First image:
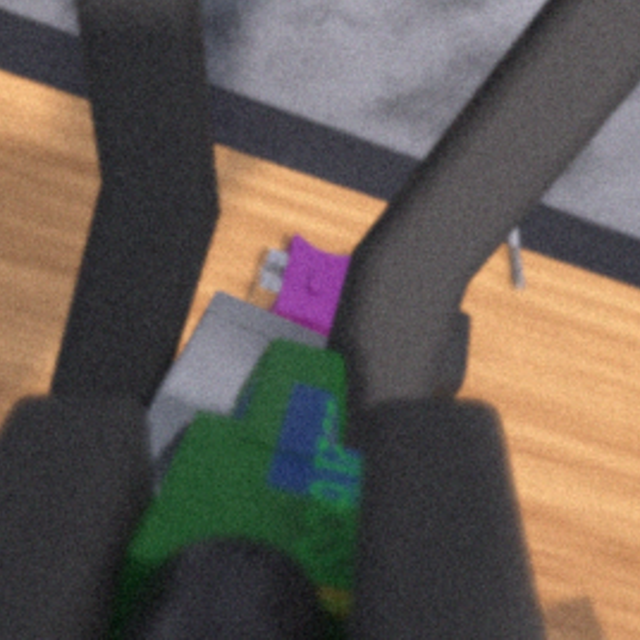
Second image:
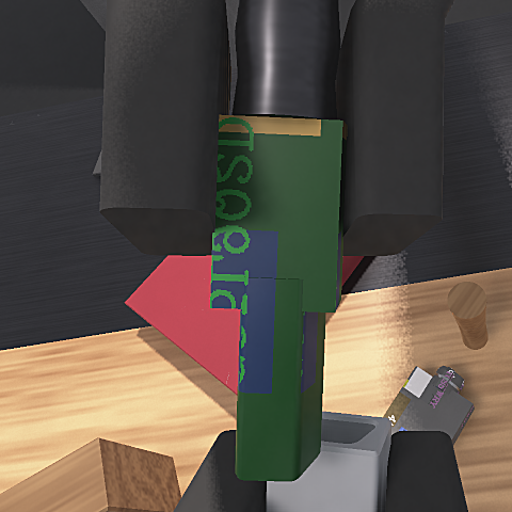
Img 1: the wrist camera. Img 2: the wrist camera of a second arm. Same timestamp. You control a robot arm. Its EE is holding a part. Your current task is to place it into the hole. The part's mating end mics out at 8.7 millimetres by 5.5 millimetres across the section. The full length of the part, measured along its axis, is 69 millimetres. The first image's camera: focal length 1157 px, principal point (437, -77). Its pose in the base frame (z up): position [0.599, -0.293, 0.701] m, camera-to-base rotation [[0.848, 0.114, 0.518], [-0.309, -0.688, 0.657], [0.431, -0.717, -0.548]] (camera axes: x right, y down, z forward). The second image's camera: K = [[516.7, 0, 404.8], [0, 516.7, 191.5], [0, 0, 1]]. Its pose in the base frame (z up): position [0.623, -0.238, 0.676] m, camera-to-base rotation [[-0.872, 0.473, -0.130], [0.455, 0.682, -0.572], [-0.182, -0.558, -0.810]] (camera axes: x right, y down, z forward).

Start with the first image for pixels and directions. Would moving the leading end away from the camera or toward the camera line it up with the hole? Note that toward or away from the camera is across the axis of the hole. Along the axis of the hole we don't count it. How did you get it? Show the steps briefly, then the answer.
The first image: leading end at (299, 377), hole at (209, 470)
The second image: leading end at (273, 465), hole at (333, 428)
Let g be the gap along the axis, d the offset away from the first image's camera, and s the offset to the right in the first image
s ≈ 4.3 mm
In the first image it looks -8.3 mm out along the axis: 0.46 g + 0.89 d - 0.04 s = -8.3
In the second image it looks -3.3 mm out along the axis: 0.91 g + 0.41 d + 0.07 s = -3.3
Solving: g = 0.2 mm, d = -9.2 mm
Answer: Away

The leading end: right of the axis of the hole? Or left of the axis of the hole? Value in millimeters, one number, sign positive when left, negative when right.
-4.3

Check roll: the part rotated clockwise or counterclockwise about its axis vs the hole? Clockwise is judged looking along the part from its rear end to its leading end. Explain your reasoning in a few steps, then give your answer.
Across its leading end, its midline runs from (246, 363) to (352, 391)
Matched to the hole, that would run from (249, 355) to (349, 399)
So it's rolled about 9° counterclockwise
Answer: Counterclockwise

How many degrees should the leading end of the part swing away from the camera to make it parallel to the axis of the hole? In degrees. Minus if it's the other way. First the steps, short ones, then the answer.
If it were straight, the part would be seen about 23° from end-on
It's seen about 21° from end-on
Its rear end leans 23 - 21 = 2° toward the camera, so its leading end points away from the camera
Answer: -2

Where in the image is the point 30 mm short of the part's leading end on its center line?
(240, 592)

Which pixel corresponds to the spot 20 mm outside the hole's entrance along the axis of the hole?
(146, 628)

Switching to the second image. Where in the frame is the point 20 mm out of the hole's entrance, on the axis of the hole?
(341, 255)

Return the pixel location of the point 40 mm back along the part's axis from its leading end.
(288, 56)

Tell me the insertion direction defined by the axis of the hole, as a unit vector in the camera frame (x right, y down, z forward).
[-0.04, 1.00, -0.01]

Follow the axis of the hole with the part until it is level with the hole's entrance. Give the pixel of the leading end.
(272, 467)

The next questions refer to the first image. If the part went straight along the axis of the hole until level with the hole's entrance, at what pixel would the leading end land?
(299, 376)
